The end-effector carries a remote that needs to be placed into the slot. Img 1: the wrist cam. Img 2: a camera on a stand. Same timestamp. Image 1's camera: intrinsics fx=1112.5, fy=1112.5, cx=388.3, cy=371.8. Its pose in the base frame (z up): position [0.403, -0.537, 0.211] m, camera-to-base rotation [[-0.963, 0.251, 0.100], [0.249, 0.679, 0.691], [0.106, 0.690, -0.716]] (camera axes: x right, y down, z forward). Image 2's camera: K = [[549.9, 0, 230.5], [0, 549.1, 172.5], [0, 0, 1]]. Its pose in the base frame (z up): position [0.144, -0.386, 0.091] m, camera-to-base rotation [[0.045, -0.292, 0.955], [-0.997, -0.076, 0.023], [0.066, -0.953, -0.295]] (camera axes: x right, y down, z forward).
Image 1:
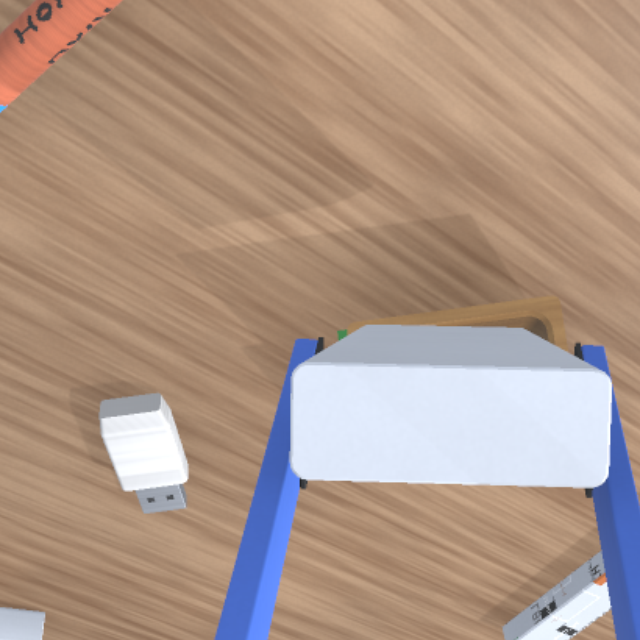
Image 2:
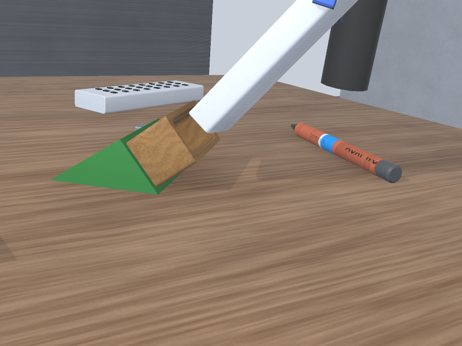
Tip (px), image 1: (443, 357)
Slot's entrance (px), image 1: (460, 364)
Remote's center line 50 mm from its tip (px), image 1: (445, 376)
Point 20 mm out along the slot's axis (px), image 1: (466, 350)
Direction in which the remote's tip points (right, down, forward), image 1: [0.04, -0.08, 1.00]
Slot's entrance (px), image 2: (195, 128)
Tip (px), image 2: (209, 122)
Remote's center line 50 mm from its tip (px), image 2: (280, 49)
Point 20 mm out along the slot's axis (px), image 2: (227, 107)
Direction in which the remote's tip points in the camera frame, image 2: [-0.69, 0.67, 0.28]
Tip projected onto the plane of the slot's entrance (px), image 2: (198, 129)
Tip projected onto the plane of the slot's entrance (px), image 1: (442, 361)

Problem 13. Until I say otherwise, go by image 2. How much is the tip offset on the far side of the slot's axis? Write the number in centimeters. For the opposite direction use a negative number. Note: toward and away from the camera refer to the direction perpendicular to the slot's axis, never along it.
0.41

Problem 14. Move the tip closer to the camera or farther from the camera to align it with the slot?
Closer

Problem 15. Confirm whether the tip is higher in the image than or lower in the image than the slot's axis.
Lower

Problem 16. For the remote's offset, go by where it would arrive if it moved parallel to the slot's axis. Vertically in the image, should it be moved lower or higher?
Higher

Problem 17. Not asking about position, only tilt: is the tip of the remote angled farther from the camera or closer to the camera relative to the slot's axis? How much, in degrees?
Closer, 4°

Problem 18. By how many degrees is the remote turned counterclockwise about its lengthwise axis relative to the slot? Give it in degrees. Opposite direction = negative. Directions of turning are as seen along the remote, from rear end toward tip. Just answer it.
-9

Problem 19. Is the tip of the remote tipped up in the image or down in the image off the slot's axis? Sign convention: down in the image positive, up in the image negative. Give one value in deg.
12

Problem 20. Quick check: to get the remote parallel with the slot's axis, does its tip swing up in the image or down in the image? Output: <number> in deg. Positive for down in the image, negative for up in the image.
-12

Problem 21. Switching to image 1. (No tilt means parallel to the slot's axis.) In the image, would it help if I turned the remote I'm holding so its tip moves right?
No

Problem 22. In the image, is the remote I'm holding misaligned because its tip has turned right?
Yes

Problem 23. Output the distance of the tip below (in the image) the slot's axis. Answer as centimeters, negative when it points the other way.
-0.05
